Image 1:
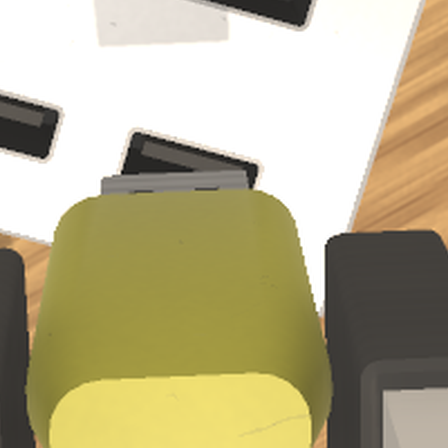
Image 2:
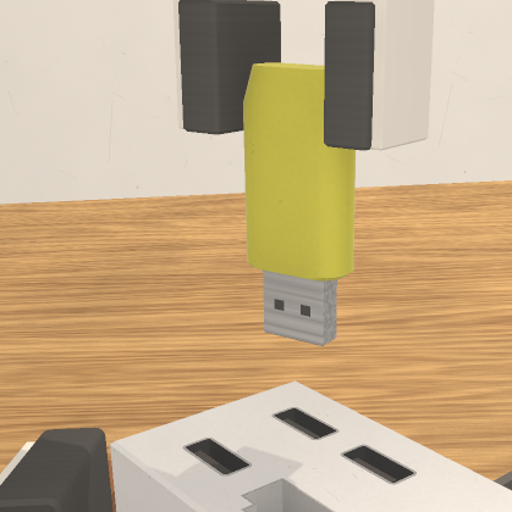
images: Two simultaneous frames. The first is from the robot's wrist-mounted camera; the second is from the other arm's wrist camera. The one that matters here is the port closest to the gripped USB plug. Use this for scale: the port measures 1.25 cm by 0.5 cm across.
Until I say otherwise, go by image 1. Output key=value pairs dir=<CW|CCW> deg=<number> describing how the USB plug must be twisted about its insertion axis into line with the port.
dir=CW deg=18
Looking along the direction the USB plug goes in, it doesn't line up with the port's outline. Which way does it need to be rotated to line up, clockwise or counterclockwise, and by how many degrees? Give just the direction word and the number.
clockwise 18
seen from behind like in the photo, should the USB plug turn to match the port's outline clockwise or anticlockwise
clockwise
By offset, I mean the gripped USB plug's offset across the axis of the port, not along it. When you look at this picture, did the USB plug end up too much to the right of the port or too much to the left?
left
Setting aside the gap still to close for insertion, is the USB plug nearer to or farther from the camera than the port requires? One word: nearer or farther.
nearer
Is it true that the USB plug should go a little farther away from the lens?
Yes
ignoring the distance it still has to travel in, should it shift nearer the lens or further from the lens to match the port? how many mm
further from the lens, 3.6 mm
